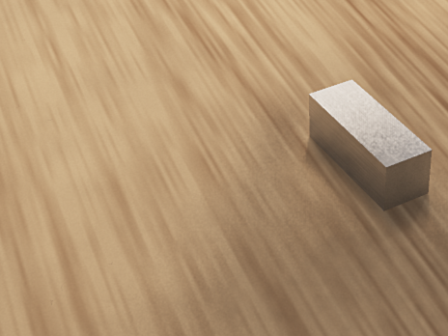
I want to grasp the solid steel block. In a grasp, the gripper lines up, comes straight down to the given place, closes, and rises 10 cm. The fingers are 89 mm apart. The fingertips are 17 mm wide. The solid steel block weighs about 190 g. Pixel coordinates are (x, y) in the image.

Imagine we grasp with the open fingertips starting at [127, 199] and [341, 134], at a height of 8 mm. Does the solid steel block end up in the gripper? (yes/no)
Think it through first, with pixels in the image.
Way in: a finger hits the solid steel block at [350, 119].
Answer: no
